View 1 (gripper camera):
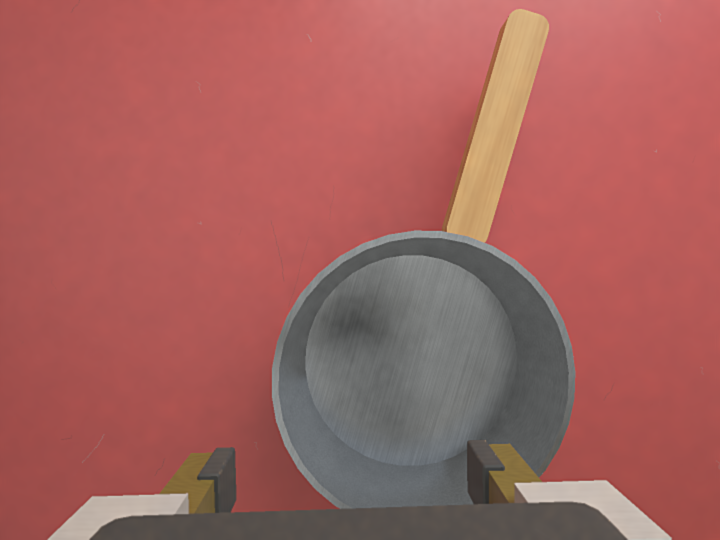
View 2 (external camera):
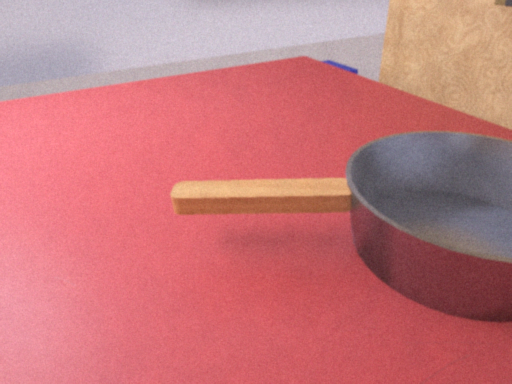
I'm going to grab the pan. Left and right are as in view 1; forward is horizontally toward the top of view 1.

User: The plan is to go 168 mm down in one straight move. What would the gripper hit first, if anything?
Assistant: The pan
